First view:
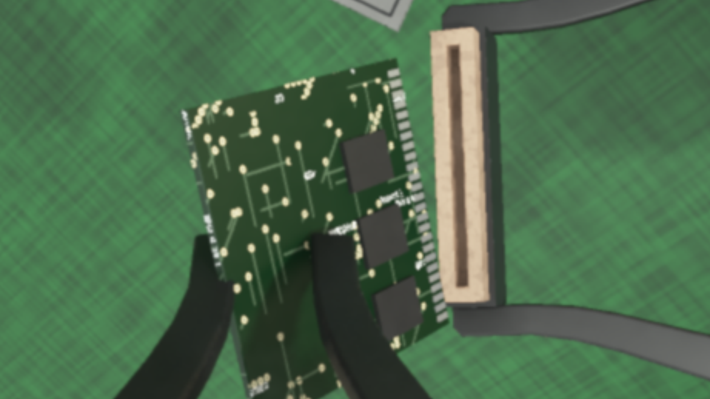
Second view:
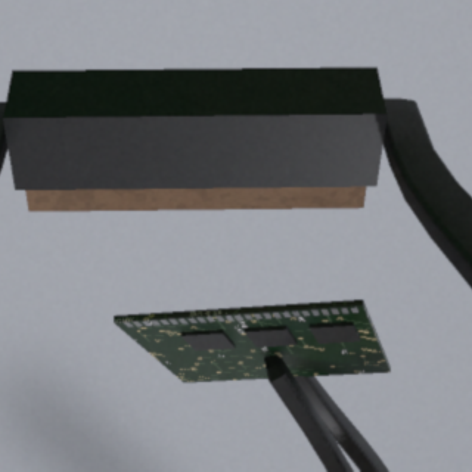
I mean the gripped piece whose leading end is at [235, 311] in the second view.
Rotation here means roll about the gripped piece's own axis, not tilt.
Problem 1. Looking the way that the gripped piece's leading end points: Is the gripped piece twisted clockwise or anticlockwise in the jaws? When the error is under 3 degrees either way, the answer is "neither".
Anticlockwise

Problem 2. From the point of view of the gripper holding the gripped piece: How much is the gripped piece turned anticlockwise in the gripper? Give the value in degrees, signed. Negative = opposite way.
16.5

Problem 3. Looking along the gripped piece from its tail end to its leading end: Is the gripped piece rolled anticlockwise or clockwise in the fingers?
Anticlockwise

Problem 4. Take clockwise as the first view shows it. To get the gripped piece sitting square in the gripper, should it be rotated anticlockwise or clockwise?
Clockwise
